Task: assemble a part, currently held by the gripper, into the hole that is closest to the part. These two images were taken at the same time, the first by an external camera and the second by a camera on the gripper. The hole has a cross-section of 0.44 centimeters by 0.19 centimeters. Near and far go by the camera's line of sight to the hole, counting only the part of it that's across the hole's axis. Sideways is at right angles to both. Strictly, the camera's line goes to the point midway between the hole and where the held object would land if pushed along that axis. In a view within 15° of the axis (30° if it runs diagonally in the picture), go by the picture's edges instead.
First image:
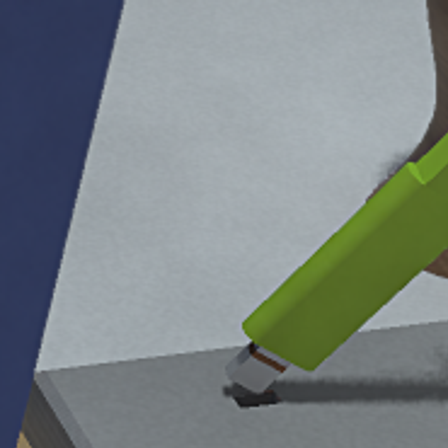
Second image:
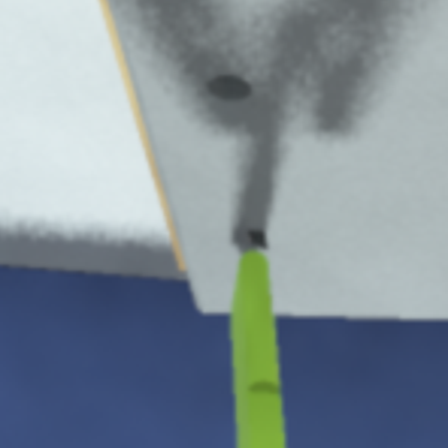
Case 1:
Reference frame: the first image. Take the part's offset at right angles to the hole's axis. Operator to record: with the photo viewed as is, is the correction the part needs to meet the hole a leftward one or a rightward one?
Rightward

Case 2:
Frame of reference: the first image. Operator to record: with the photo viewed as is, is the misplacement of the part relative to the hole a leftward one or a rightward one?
Leftward

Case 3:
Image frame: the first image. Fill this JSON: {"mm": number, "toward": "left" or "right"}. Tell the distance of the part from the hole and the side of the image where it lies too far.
{"mm": 2.0, "toward": "left"}

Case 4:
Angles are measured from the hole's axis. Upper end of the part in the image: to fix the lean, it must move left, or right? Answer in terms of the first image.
left

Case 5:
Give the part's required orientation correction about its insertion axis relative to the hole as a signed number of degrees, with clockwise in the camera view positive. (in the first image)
-13°

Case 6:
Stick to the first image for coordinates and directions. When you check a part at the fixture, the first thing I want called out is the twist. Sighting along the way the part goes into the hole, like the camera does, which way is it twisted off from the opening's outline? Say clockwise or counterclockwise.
clockwise
